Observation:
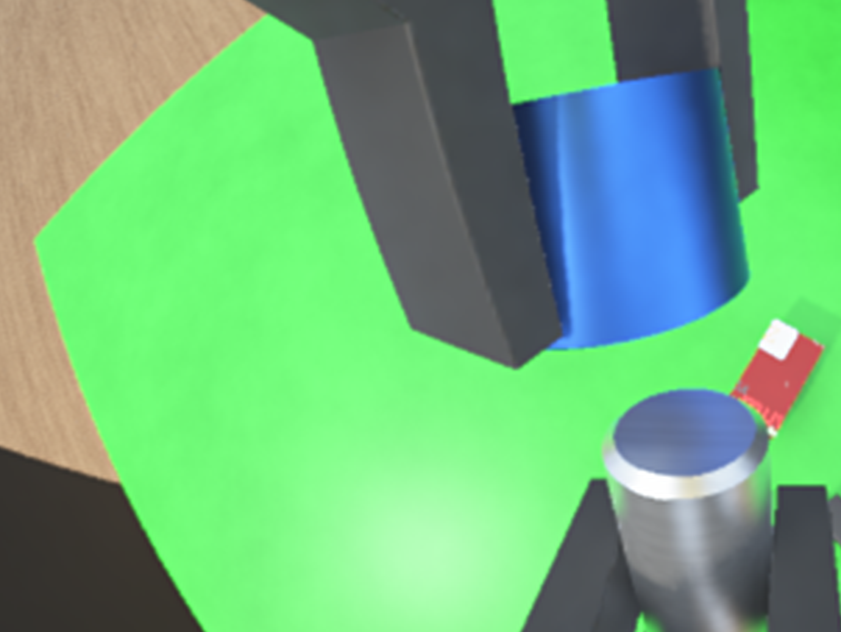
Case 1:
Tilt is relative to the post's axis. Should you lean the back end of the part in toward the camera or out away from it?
toward

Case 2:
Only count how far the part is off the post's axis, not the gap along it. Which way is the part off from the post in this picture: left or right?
left

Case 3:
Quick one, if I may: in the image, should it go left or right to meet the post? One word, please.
right

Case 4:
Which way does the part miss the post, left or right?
left

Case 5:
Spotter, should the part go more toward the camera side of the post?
Yes

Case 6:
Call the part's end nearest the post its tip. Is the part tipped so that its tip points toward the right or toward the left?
Its tip points toward the right.

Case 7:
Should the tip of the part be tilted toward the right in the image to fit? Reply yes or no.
no

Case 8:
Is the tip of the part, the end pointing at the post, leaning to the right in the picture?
Yes
